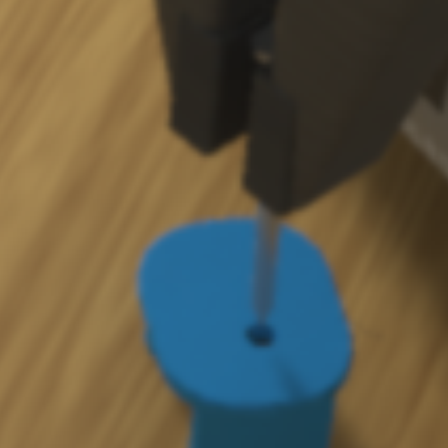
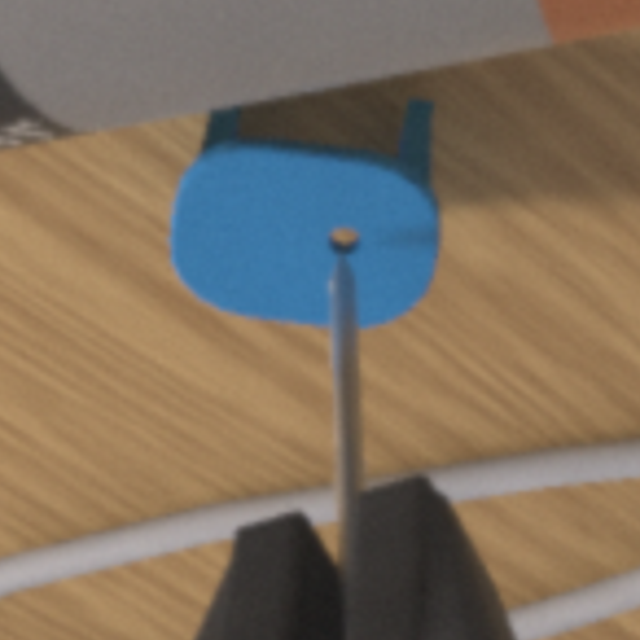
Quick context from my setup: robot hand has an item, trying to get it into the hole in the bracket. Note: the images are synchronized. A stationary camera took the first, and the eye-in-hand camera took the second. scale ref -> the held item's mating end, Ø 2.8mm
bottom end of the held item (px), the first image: [261, 323]
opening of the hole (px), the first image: [260, 335]
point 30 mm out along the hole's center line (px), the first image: [285, 160]
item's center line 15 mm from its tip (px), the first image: [266, 249]
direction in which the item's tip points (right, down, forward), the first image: [0.03, 0.65, 0.76]
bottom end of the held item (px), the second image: [341, 253]
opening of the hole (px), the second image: [344, 241]
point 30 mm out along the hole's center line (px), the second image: [324, 450]
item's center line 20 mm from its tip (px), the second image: [347, 401]
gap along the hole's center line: 2.0 mm
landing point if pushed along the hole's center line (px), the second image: [342, 241]
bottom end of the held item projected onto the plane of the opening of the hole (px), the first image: [260, 334]

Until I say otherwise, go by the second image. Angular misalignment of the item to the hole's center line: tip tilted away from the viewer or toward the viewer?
toward

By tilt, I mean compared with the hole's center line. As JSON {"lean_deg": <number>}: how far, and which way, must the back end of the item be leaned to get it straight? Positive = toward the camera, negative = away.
{"lean_deg": 5}

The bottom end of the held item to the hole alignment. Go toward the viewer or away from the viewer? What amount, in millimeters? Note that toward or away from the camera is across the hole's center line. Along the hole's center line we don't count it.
0.0 mm

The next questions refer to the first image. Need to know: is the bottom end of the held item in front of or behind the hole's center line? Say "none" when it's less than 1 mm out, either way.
none
